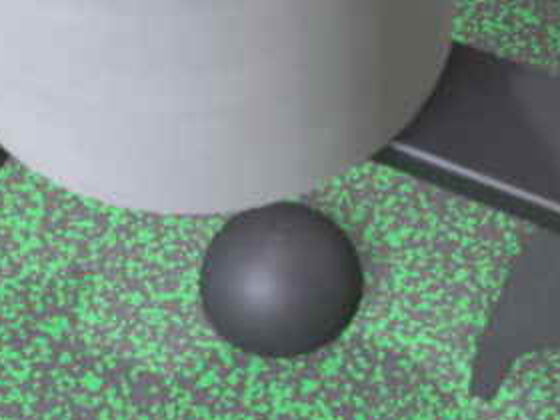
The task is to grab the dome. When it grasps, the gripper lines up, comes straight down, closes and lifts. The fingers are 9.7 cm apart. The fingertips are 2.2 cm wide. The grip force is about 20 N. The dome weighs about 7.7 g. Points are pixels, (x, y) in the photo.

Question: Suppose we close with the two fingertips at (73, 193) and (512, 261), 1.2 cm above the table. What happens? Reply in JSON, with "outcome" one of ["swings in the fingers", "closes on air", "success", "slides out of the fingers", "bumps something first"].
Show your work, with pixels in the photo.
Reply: Way in: clear.
The fingers overlap it by 0.6 cm from their tips.
They meet a corner or a slope.
That's too steep for friction to hold.
Answer: {"outcome": "slides out of the fingers"}
